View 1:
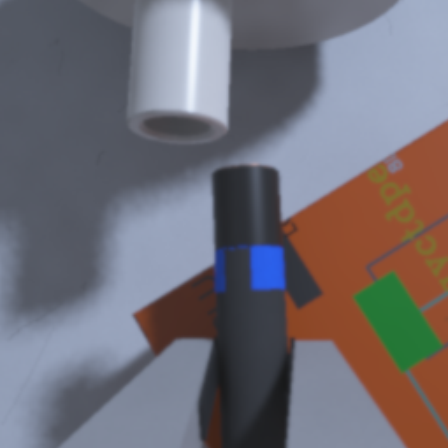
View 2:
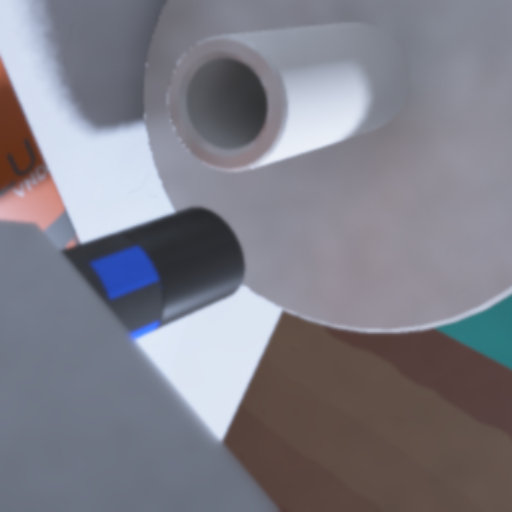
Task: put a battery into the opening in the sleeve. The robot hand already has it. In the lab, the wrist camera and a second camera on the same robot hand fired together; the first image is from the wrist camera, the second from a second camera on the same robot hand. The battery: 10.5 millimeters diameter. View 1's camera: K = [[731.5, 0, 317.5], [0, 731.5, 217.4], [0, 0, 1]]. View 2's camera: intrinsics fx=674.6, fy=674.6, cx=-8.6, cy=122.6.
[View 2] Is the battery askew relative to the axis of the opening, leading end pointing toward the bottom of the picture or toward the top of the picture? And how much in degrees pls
0°
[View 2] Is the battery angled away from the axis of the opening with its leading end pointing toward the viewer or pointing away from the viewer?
toward
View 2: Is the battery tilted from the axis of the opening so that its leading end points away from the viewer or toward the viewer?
toward
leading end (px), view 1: [245, 170]
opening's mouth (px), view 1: [177, 129]
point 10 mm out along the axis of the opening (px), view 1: [174, 186]
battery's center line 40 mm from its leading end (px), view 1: [256, 437]
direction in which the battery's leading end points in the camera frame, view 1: [-0.06, -0.99, 0.14]
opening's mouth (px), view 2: [221, 104]
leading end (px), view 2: [207, 251]
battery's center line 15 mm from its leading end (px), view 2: [105, 291]
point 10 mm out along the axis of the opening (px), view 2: [168, 115]
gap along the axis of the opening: 9.8 mm
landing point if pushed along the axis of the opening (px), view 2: [257, 231]
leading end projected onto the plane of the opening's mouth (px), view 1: [247, 110]
